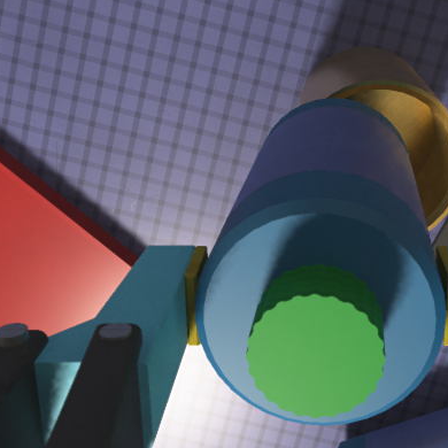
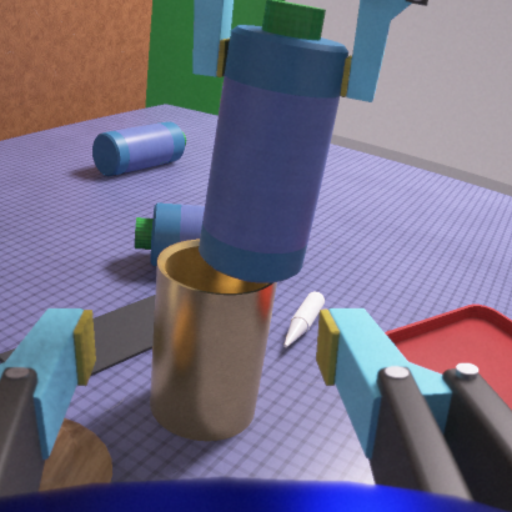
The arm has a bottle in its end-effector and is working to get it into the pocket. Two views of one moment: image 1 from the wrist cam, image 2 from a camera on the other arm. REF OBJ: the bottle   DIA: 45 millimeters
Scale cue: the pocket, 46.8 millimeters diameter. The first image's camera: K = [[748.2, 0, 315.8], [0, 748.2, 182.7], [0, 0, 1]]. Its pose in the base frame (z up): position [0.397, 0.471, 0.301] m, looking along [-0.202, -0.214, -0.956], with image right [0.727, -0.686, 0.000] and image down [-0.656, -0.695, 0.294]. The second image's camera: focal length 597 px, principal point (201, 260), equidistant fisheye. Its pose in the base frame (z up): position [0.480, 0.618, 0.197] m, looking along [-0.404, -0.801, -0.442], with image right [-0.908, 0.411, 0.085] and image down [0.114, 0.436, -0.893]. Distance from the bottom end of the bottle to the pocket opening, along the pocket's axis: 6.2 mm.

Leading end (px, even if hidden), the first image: (334, 171)
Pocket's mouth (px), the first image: (378, 166)
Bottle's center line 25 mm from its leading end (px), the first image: (331, 197)
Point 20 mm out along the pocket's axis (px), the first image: (384, 185)
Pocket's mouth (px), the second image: (218, 264)
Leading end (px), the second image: (250, 258)
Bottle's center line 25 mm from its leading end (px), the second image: (260, 205)
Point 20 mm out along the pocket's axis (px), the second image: (222, 222)
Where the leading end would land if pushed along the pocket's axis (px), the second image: (248, 271)
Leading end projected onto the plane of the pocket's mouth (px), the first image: (333, 165)
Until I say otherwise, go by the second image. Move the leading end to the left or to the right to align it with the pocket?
Left
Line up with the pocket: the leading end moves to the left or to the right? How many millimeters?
13 mm left
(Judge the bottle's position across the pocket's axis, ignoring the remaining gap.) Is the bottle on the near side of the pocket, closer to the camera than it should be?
Yes
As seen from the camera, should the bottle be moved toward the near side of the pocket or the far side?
far
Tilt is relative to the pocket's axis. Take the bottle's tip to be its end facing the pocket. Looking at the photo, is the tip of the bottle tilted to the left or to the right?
To the left.
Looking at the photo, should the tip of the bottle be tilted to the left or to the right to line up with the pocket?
To the right.
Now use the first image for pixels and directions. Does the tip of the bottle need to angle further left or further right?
Further left
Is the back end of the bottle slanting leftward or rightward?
It slants leftward.
